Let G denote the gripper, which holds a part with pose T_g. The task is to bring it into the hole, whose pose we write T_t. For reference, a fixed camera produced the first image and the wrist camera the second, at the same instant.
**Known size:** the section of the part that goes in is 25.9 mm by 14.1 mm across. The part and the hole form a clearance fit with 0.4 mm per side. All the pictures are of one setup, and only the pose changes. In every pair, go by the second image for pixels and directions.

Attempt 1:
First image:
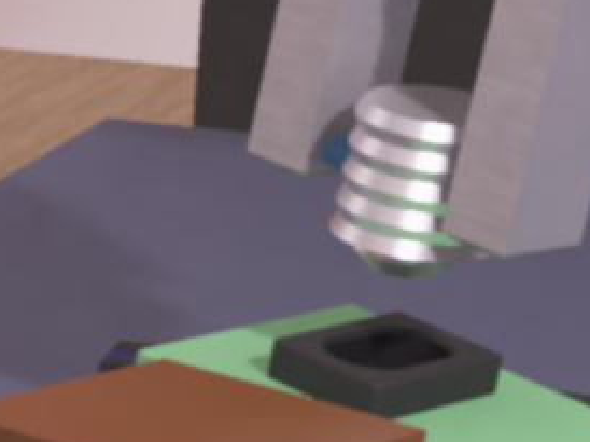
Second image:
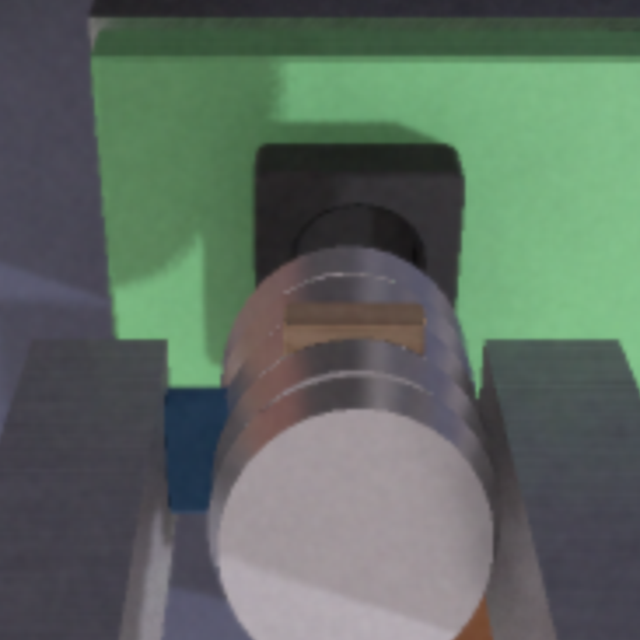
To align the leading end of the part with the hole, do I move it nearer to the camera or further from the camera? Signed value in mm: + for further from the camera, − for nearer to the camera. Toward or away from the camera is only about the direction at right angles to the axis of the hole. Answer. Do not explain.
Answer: 3.3
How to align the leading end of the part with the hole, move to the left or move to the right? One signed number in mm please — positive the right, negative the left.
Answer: 1.8
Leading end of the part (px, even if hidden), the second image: x=343, y=353
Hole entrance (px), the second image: x=356, y=302
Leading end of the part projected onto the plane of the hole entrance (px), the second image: x=340, y=281
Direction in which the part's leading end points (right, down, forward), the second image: [0.00, -0.44, 0.90]

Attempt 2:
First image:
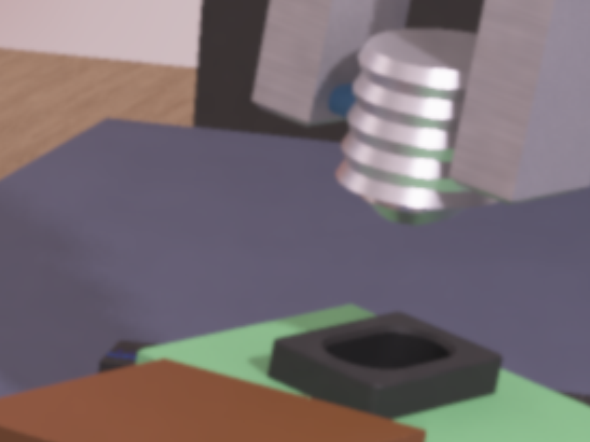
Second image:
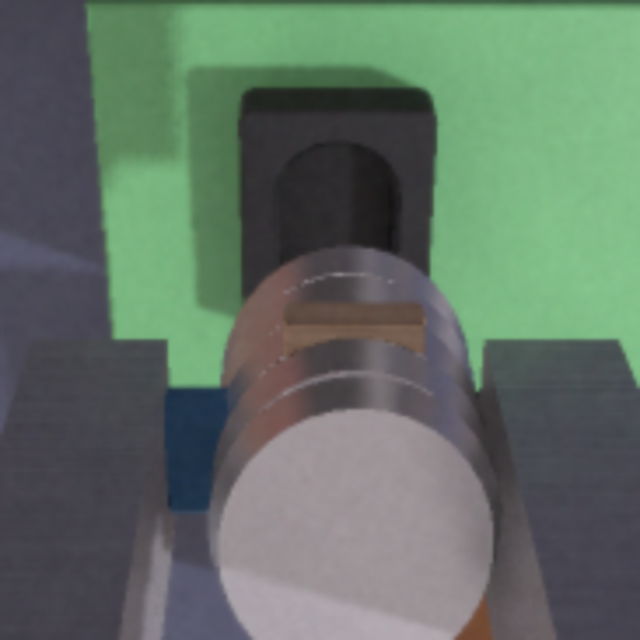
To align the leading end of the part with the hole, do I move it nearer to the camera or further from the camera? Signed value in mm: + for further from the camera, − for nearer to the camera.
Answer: 0.0
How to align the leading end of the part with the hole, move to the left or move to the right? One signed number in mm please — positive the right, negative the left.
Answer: 0.0
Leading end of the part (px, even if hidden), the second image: x=343, y=353
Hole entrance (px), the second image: x=336, y=238
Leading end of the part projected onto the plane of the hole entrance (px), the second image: x=336, y=238
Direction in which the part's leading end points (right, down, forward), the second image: [0.00, -0.44, 0.90]

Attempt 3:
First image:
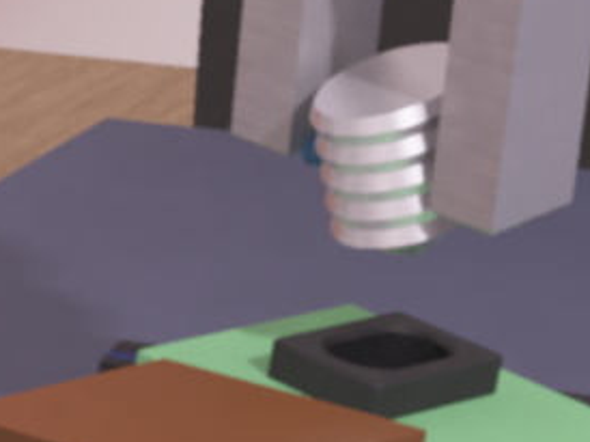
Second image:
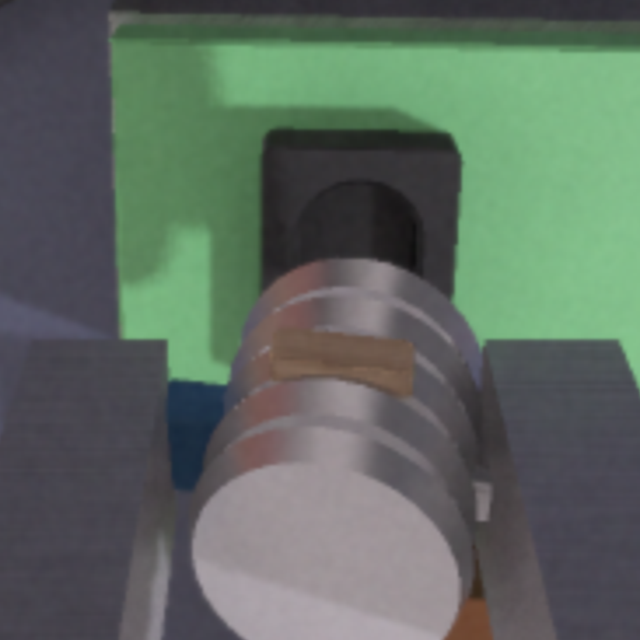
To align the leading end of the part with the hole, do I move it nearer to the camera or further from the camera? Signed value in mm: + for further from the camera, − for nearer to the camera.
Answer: 3.0
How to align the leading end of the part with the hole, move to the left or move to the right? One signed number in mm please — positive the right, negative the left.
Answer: -0.5
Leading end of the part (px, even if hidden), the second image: x=368, y=339
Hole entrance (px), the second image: x=357, y=283
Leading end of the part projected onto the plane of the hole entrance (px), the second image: x=358, y=262
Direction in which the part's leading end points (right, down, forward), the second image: [0.18, -0.59, 0.79]

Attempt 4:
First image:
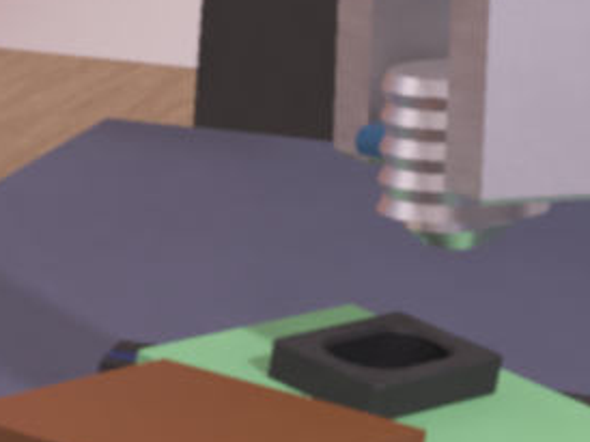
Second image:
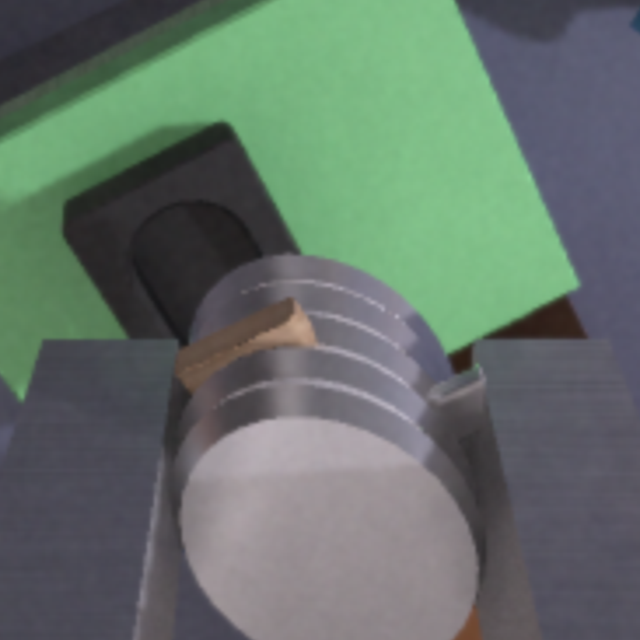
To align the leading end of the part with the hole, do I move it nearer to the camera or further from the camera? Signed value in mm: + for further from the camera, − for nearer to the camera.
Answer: 1.9
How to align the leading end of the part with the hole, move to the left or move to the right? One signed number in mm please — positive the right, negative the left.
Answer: -10.9
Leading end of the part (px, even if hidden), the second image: x=323, y=353
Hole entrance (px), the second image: x=212, y=294
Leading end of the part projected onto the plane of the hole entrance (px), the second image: x=288, y=258
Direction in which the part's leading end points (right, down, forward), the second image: [0.00, -0.44, 0.90]

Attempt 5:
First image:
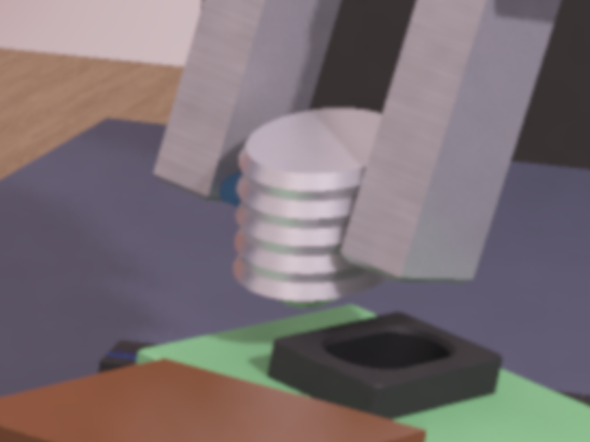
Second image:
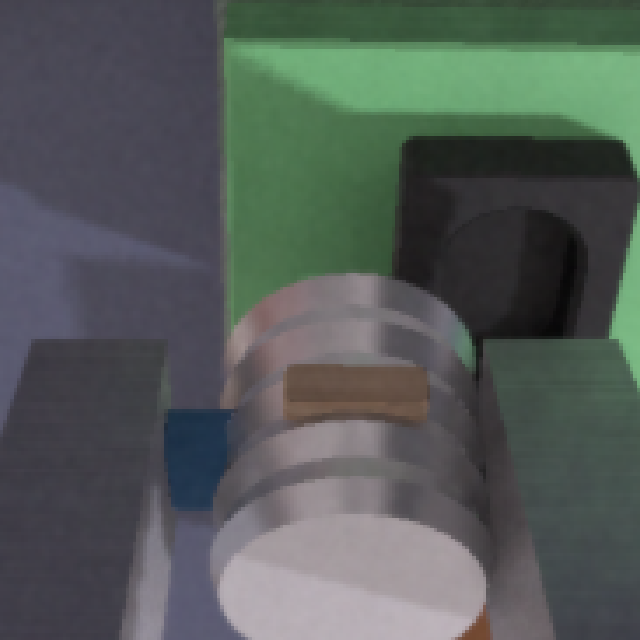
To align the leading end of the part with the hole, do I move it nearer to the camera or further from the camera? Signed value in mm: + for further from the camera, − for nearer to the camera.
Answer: 3.2
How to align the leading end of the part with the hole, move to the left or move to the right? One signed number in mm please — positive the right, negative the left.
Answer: 17.9
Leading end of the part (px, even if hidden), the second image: x=347, y=328
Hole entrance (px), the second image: x=505, y=306
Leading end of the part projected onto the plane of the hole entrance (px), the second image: x=346, y=303
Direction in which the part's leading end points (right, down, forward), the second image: [0.02, -0.72, 0.70]
